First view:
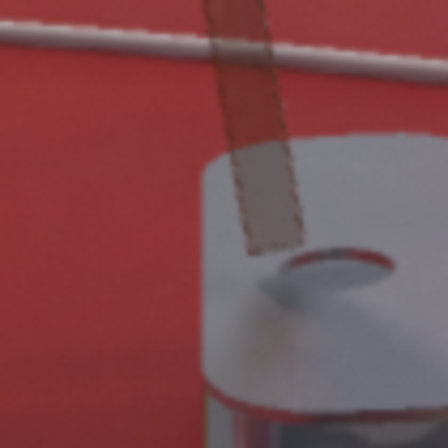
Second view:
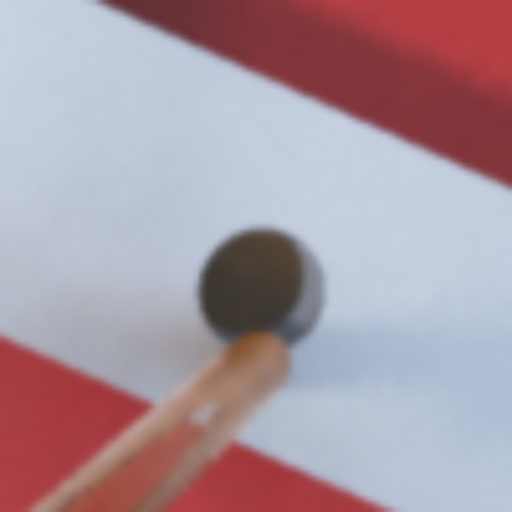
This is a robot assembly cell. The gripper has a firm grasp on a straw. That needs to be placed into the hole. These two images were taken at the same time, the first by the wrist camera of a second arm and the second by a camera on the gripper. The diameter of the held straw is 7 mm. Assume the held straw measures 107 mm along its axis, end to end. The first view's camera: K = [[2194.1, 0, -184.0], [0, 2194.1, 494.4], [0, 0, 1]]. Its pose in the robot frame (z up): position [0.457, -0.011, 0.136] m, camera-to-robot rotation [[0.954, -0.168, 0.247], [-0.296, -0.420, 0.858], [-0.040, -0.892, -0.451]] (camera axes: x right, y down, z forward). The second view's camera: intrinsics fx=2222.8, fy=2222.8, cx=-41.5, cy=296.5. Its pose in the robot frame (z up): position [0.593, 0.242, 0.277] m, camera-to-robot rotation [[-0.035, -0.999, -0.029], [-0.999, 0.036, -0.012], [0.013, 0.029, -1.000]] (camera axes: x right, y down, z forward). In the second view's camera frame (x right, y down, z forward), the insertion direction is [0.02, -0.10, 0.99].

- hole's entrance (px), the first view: (336, 268)
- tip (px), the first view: (277, 249)
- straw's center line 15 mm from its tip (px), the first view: (254, 123)
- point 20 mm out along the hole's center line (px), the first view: (334, 106)
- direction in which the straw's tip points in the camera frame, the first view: [0.21, 0.96, 0.18]
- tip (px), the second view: (260, 364)
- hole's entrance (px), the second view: (261, 291)
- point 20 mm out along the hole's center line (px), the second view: (285, 311)
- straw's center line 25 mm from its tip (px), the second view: (216, 404)
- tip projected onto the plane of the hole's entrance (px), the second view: (255, 359)
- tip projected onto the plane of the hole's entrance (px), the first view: (278, 279)
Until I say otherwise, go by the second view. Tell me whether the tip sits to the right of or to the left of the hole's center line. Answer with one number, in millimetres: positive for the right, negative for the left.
-0.5
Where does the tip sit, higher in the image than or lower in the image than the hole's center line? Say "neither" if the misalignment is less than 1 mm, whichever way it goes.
lower
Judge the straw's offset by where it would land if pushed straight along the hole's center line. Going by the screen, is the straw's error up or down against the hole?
The error is down on the screen.
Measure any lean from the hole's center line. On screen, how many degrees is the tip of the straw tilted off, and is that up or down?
1.7°, up
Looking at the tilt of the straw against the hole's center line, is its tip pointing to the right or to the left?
right
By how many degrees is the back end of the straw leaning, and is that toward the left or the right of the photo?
16.0°, toward the left.
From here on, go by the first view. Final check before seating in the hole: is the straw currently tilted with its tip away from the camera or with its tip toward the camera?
It is tilted with its tip 13.7° toward the camera.
